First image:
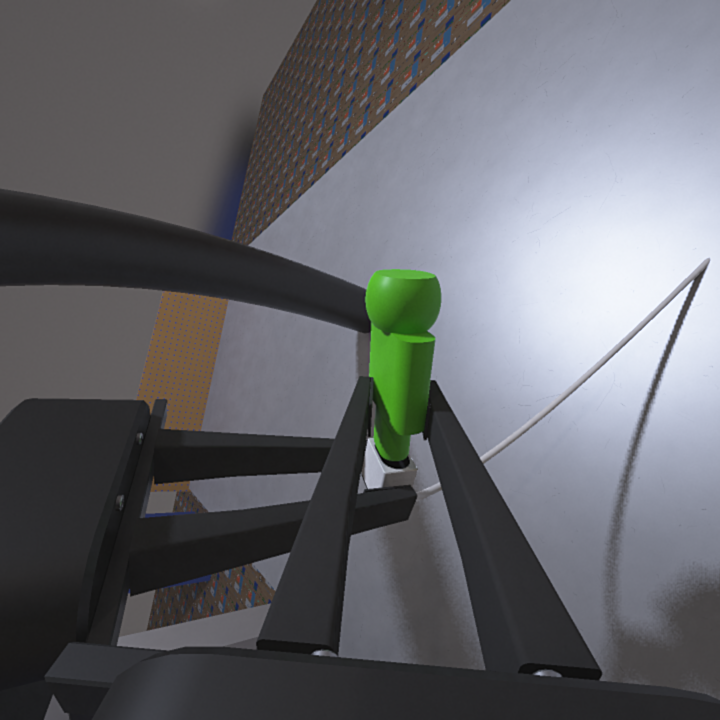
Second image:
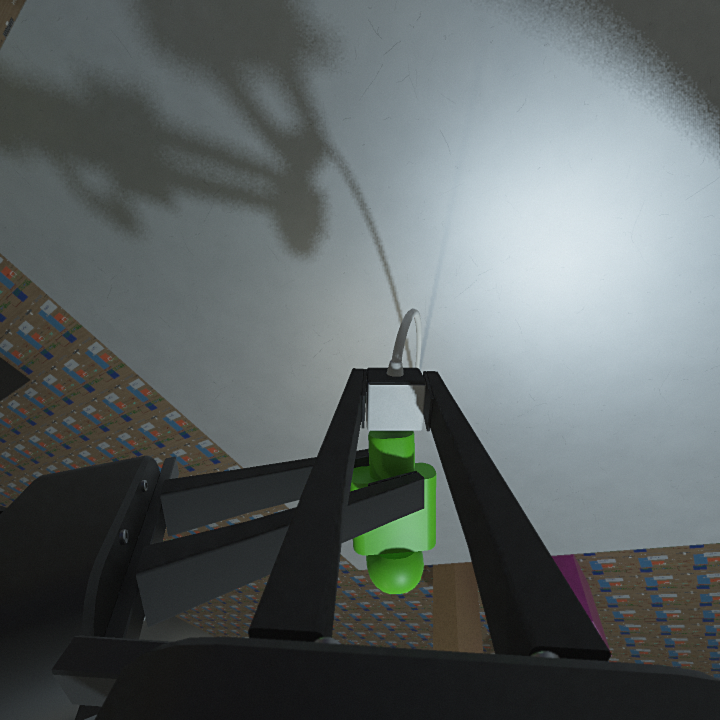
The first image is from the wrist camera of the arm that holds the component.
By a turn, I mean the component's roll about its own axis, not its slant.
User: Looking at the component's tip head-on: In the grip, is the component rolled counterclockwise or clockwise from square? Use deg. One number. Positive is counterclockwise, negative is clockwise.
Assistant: -18
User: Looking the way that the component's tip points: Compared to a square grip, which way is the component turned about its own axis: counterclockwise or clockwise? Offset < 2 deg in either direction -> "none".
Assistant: Counterclockwise
